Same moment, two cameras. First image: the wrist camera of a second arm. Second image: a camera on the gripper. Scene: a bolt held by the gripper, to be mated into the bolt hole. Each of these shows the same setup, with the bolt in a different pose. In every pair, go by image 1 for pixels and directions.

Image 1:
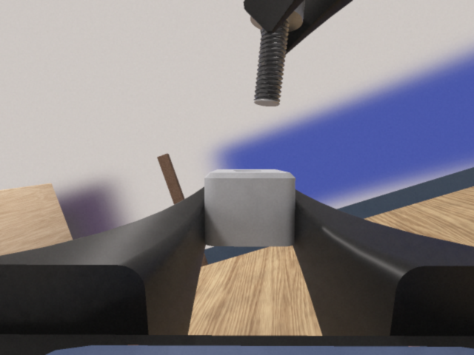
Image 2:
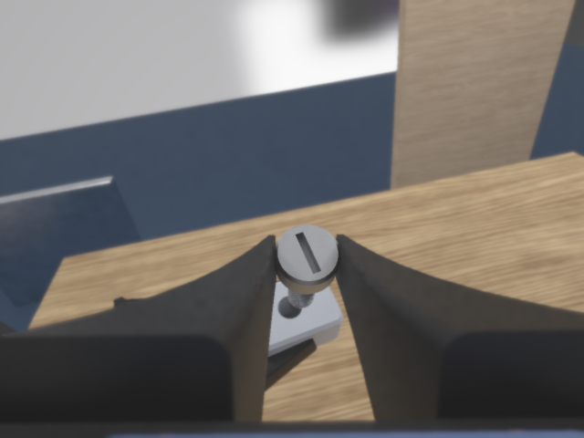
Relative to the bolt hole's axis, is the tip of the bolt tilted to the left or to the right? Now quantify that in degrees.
left, 6°
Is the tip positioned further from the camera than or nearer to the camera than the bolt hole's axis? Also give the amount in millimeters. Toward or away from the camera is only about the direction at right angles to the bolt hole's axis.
further, 3.1 mm
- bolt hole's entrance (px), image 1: (247, 170)
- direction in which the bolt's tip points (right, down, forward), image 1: [-0.11, 0.99, 0.05]
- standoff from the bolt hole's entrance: 29.5 mm

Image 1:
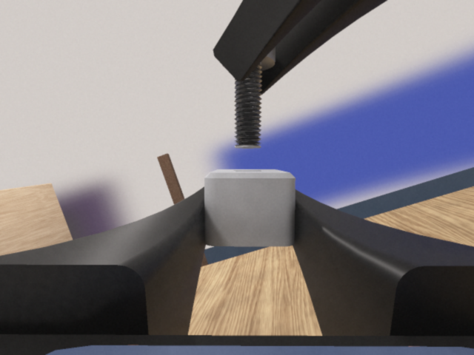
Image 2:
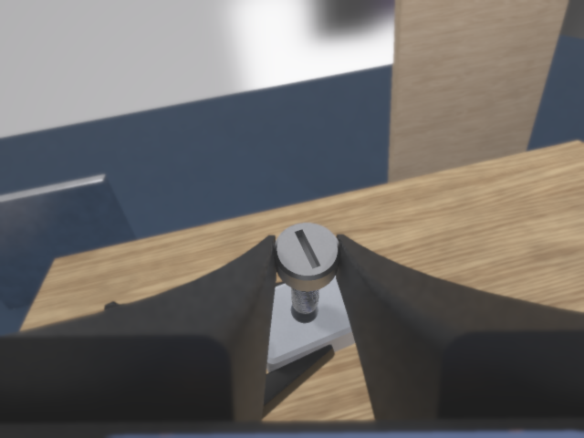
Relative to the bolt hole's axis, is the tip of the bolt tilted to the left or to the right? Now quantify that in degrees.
0°
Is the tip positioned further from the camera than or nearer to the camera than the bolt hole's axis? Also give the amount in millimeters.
0.0 mm
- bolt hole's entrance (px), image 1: (247, 170)
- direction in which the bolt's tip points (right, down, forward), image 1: [0.00, 1.00, 0.06]
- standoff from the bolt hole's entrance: 10.0 mm
